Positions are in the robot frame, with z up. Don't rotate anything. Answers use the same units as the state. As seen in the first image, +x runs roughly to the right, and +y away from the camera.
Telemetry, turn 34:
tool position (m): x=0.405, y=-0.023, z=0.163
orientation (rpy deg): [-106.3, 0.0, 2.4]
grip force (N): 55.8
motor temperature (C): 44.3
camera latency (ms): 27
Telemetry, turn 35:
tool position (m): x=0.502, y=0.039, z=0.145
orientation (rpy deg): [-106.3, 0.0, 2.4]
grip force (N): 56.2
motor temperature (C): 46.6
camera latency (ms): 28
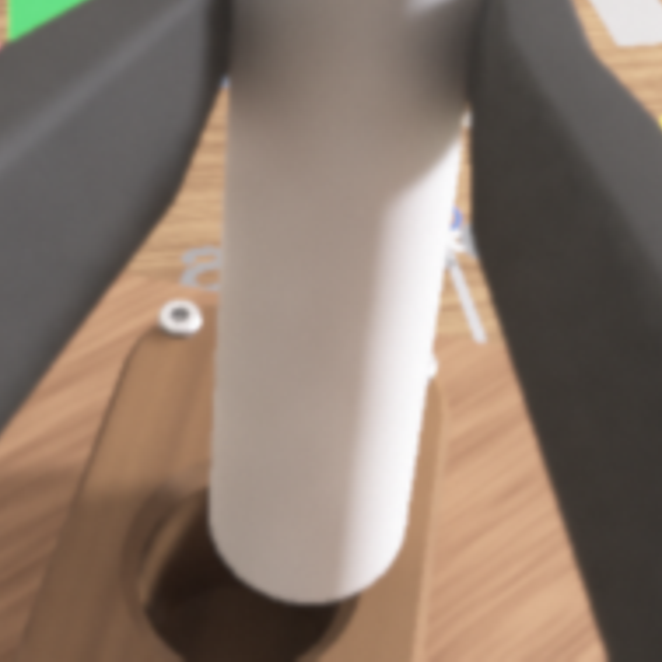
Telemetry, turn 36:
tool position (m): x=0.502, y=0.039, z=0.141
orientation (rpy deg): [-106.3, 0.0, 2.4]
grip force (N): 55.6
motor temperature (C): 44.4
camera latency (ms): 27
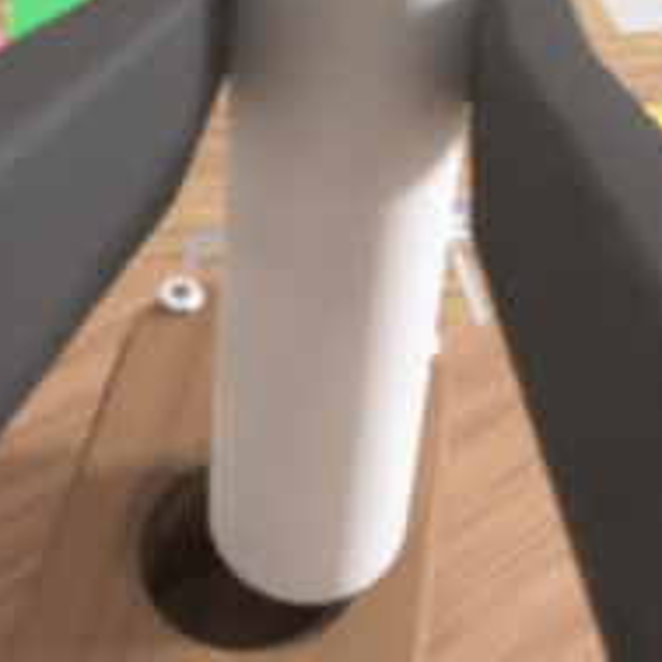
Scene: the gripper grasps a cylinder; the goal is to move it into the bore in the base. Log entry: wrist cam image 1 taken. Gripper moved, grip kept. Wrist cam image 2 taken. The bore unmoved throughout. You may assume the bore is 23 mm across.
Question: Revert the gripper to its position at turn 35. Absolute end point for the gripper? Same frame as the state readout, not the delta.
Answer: x=0.502, y=0.039, z=0.145
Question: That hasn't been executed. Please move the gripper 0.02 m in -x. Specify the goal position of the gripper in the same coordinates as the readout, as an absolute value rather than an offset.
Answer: x=0.482, y=0.039, z=0.141
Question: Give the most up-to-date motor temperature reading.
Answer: 44.4 C
